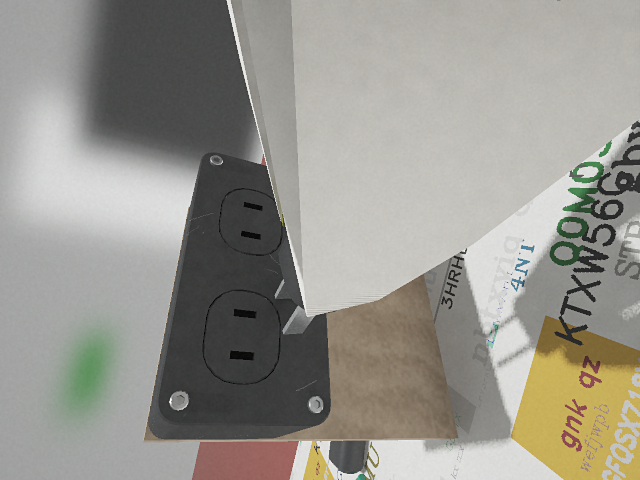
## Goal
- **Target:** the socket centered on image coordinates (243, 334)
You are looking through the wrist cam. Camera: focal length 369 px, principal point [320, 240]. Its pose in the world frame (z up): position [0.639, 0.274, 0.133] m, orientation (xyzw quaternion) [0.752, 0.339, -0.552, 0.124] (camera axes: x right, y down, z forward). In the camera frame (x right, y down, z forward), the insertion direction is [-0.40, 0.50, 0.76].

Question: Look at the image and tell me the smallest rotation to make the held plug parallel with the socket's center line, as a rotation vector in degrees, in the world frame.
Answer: [-1, 0, -11]
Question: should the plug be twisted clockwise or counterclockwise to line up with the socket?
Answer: clockwise
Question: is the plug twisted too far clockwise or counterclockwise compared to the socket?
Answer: counterclockwise
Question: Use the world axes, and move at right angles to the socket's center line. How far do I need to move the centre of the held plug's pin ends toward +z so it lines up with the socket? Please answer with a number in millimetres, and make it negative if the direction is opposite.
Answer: +13.3
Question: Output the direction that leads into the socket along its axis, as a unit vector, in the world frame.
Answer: [-0.31, -0.95, 0.00]
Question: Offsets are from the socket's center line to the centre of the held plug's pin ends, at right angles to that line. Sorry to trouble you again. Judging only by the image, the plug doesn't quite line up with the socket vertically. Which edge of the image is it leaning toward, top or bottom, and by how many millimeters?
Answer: Top, 7.8 mm
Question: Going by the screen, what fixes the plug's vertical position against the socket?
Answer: Bring it lower
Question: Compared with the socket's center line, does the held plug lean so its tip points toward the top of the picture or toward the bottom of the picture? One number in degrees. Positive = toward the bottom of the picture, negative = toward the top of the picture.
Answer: +11
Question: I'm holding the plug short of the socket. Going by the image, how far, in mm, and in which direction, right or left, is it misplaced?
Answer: 12.9 mm, right
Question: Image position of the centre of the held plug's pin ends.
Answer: [287, 314]
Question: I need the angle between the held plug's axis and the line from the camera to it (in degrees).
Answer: 37
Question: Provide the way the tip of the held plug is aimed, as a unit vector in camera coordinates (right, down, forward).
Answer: [-0.38, 0.65, 0.66]
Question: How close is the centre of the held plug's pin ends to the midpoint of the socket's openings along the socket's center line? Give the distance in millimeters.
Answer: 1.4 mm
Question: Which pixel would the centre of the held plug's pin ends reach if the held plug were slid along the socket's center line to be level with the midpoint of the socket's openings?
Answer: [286, 315]
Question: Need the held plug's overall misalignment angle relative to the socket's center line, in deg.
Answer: 11
